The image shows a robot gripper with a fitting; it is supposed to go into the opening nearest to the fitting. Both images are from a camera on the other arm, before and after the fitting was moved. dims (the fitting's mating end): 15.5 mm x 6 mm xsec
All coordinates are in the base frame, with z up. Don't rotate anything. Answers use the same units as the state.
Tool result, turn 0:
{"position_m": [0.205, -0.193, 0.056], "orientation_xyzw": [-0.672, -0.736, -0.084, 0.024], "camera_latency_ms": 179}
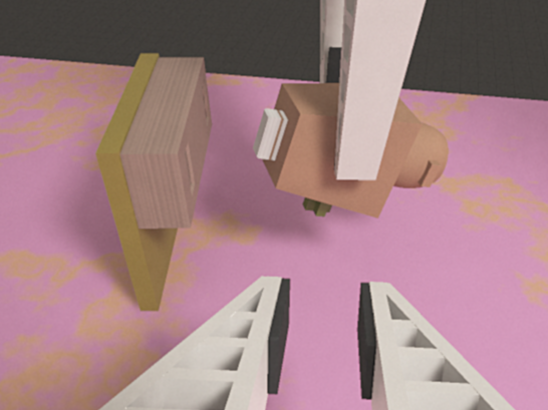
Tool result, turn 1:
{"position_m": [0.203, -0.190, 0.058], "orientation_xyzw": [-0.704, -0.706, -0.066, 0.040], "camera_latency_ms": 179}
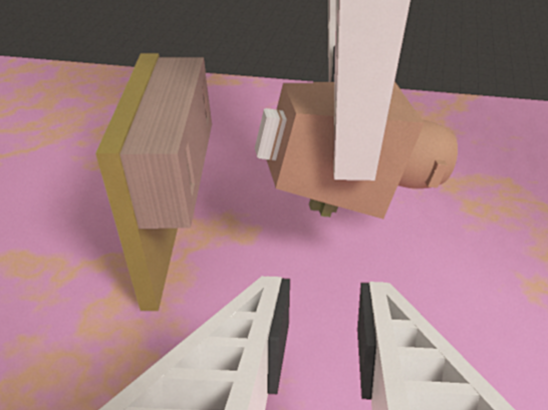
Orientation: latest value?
[-0.704, -0.706, -0.066, 0.040]
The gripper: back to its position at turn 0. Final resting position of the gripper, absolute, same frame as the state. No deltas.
[0.205, -0.193, 0.056]
